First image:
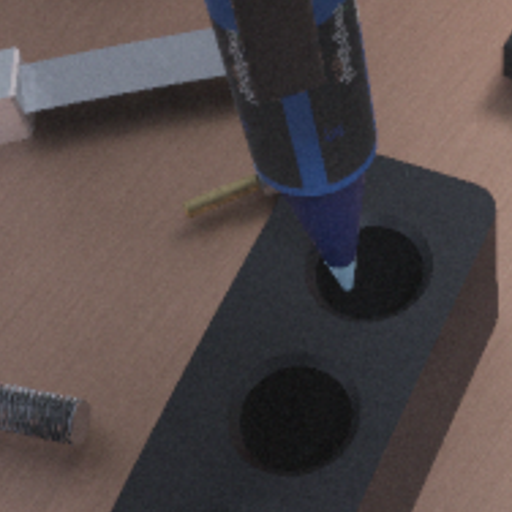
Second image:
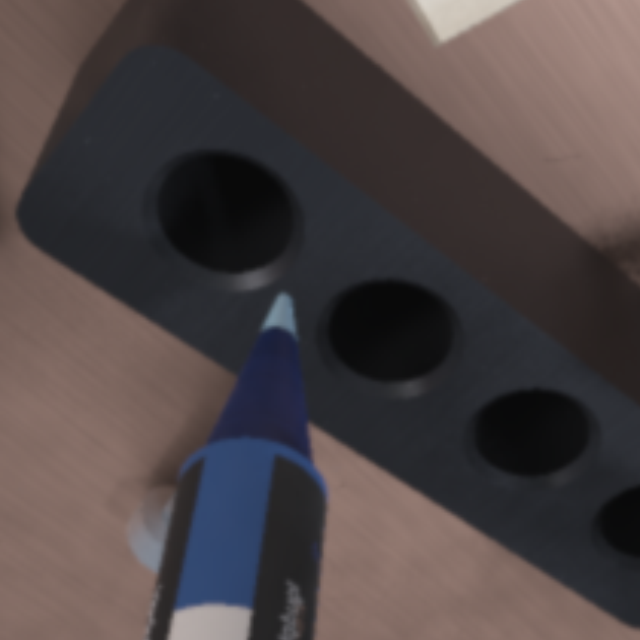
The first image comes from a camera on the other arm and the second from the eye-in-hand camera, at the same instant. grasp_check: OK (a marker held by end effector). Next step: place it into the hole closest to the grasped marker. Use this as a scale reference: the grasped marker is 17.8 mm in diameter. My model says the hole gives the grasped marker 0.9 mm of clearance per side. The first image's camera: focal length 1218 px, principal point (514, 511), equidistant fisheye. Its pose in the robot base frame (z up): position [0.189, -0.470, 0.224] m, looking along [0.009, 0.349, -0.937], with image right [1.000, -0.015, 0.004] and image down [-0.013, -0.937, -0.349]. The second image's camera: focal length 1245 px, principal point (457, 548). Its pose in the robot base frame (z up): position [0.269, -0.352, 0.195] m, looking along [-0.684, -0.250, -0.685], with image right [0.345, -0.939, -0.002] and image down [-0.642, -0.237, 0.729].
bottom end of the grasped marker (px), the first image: (347, 285)
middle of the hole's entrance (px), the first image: (368, 266)
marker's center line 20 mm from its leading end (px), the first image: (331, 218)
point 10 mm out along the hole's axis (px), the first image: (362, 235)
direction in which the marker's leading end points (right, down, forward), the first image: [0.00, 0.34, 0.94]
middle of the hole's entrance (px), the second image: (224, 223)
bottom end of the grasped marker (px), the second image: (284, 299)
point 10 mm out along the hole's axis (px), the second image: (214, 263)
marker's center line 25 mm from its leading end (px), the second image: (265, 417)
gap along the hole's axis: 11 mm
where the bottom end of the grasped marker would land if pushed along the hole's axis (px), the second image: (291, 256)
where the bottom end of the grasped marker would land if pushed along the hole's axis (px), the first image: (354, 317)

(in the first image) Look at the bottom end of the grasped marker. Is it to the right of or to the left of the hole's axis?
left

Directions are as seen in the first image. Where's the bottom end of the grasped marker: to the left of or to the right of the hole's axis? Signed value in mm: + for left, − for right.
4

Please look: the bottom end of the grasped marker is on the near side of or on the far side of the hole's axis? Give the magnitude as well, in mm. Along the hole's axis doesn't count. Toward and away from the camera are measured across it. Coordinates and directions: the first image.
10 mm to the near side

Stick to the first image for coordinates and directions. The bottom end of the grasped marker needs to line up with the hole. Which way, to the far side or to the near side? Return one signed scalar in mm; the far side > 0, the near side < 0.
10

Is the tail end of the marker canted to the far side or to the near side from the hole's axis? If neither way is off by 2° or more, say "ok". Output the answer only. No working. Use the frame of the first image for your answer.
ok

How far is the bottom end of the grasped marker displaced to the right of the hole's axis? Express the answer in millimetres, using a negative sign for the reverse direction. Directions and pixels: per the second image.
10
